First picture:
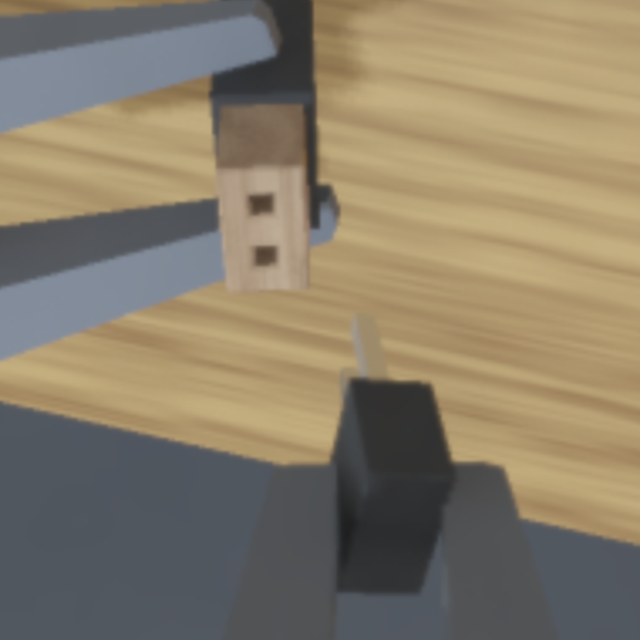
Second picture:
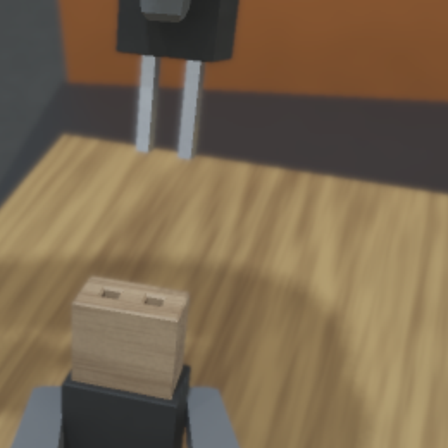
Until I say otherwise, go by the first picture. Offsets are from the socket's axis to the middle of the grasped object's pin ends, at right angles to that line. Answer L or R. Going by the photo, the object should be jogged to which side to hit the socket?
L
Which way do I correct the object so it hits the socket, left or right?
left
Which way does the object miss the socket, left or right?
right
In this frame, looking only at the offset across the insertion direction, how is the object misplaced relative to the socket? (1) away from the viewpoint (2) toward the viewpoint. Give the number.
1
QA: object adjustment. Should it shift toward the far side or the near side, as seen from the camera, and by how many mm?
Near side, 2 mm
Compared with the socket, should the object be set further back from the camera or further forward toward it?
Further forward
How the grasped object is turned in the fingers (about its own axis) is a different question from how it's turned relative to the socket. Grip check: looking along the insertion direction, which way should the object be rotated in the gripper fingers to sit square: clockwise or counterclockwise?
Counterclockwise
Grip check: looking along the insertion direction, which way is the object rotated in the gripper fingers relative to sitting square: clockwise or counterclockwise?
Clockwise
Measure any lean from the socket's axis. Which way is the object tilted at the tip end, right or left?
Left
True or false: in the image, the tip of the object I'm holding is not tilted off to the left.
False
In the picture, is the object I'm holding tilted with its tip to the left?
Yes
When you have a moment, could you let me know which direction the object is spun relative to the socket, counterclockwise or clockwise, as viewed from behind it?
Clockwise
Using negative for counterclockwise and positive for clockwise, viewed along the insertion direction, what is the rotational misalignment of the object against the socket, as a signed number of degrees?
+12°
